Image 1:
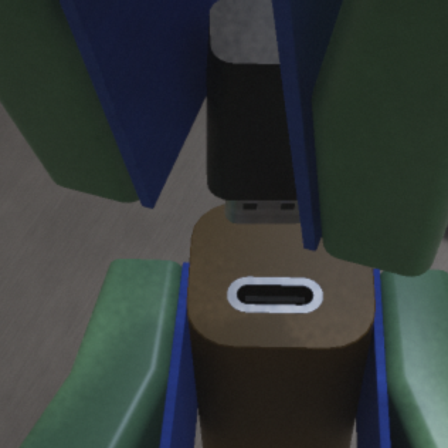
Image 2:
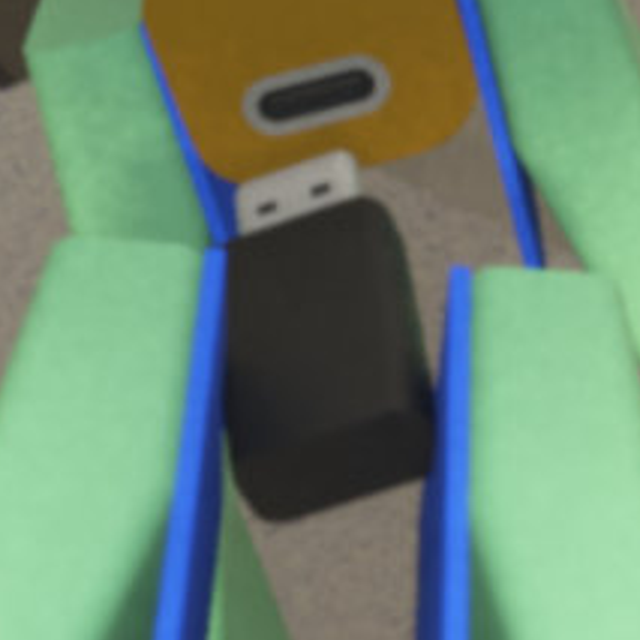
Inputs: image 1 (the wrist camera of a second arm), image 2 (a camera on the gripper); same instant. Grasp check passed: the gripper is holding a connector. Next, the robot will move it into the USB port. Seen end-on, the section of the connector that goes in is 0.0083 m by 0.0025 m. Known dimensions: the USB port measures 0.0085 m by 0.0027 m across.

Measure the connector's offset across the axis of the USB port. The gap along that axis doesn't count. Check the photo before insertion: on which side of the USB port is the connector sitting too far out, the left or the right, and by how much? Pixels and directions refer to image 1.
The left, 1.1 mm

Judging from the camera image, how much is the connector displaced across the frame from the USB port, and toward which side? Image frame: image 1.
1.1 mm toward the left

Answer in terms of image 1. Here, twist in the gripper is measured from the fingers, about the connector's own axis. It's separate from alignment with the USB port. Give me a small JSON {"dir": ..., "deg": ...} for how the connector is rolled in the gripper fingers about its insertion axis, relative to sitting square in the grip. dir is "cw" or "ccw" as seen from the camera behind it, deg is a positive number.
{"dir": "ccw", "deg": 23}

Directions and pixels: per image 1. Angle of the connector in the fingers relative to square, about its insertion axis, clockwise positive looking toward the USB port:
-23°

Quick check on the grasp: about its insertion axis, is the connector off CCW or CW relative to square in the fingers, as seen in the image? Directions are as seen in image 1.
CCW

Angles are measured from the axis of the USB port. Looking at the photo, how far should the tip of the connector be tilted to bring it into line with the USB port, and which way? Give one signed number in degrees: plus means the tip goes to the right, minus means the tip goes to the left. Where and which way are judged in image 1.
3°

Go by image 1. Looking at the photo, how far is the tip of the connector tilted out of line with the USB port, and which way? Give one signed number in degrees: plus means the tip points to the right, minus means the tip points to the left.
-3°

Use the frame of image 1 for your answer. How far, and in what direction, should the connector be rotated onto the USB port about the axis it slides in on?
4 degrees clockwise

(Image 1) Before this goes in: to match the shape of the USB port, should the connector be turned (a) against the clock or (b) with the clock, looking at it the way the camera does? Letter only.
b

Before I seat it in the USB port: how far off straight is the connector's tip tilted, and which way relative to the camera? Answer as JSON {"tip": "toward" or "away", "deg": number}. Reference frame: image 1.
{"tip": "away", "deg": 7}

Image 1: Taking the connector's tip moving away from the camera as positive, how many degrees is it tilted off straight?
7°

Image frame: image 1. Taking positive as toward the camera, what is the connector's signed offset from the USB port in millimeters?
-1.5 mm
